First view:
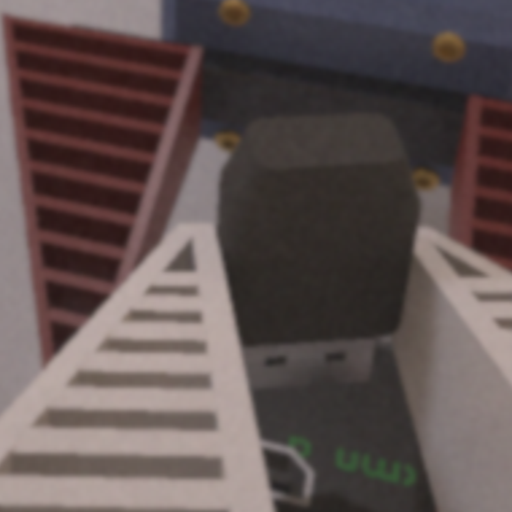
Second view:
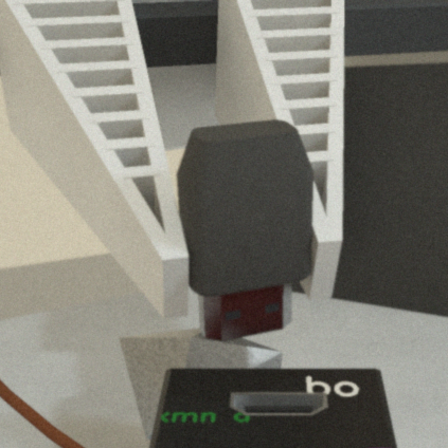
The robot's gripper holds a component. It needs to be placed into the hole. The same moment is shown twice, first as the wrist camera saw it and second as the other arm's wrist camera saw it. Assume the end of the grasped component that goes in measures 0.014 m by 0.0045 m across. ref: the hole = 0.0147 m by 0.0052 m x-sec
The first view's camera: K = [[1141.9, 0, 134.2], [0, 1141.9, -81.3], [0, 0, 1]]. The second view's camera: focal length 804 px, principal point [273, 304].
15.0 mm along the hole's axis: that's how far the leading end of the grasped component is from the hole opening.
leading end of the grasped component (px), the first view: [297, 369]
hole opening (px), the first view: [241, 461]
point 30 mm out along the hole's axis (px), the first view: [259, 267]
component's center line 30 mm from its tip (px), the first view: [324, 148]
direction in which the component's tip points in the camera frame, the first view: [-0.01, 0.87, 0.49]
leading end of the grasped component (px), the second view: [248, 329]
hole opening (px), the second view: [278, 403]
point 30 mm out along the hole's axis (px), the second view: [279, 235]
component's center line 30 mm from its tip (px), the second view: [244, 137]
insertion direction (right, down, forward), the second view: [0.00, 0.88, 0.47]
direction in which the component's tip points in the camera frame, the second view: [0.00, 0.88, 0.47]
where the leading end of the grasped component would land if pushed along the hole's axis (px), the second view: [249, 409]
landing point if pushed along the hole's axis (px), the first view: [286, 460]
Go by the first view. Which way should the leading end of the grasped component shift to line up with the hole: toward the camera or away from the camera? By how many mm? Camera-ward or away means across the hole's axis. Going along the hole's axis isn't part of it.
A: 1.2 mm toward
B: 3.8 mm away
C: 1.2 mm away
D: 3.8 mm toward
A
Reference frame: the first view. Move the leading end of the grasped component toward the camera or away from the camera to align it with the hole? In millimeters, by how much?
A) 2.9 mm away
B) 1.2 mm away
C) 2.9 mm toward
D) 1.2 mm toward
D
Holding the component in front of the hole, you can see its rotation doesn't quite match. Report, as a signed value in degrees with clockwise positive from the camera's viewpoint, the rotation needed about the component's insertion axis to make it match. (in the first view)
+21 degrees
